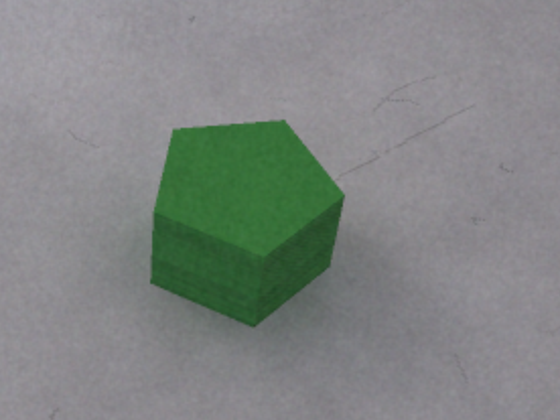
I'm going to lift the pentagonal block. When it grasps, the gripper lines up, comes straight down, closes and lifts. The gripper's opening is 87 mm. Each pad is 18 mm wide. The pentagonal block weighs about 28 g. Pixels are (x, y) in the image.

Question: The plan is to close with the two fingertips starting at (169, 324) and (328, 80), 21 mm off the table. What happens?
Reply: It's held firmly, and lifts cleanly.
